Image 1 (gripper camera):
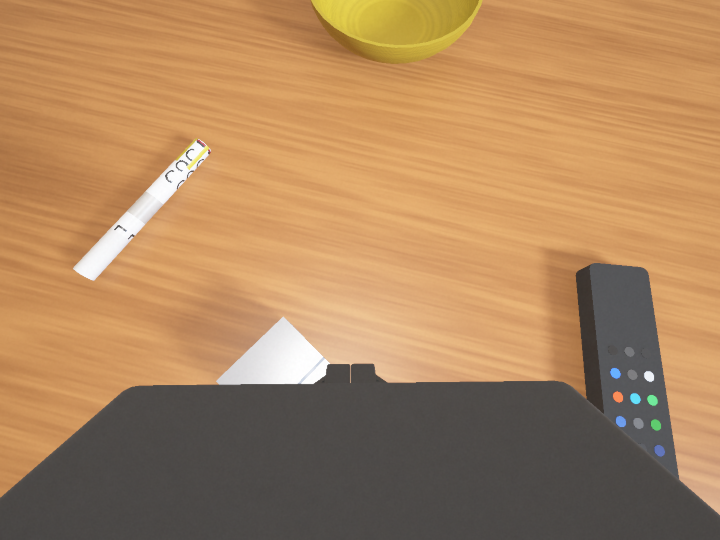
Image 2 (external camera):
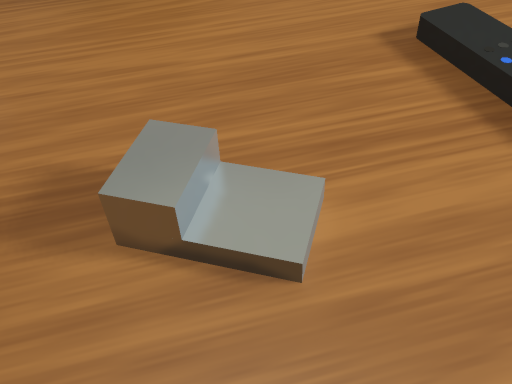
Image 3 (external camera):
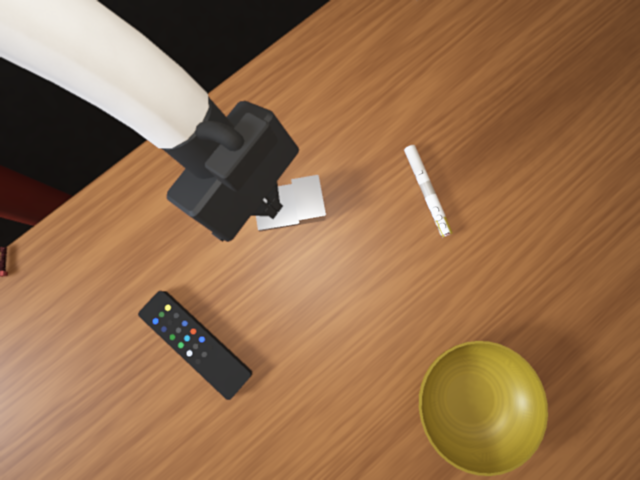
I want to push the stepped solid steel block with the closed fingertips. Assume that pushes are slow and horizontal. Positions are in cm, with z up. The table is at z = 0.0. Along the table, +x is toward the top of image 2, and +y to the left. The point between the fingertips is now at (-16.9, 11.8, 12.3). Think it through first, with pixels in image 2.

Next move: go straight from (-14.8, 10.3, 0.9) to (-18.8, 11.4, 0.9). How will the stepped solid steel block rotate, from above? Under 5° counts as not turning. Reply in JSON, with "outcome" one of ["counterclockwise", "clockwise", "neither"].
Center of mass: (201, 198)
Path: (284, 144) to (266, 194)
Looking along the push, its line passes 3.0 cm left of the center of mass.
Pushing on the left turns it clockwise.
Answer: {"outcome": "clockwise"}
